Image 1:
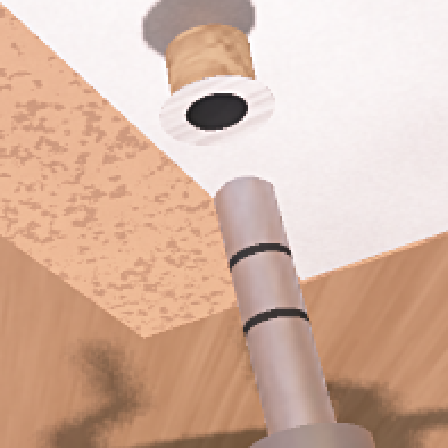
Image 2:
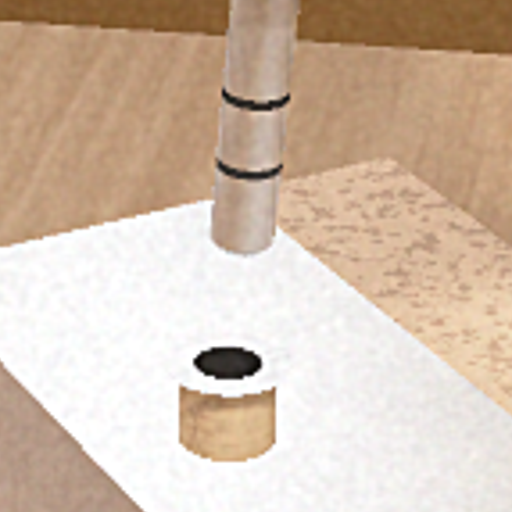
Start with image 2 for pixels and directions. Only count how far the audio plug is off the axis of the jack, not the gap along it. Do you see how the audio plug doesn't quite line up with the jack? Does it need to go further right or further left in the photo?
It needs to go further left.
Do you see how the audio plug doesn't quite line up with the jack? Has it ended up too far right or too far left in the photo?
It's ended up too far right.
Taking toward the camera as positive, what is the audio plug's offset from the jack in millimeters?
-2 mm
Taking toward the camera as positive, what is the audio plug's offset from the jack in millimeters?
-2 mm
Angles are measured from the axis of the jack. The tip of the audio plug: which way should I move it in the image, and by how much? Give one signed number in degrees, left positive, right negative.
-4°
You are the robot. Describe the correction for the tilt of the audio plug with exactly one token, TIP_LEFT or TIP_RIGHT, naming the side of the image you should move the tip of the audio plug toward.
TIP_RIGHT
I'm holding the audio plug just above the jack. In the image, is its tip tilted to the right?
No
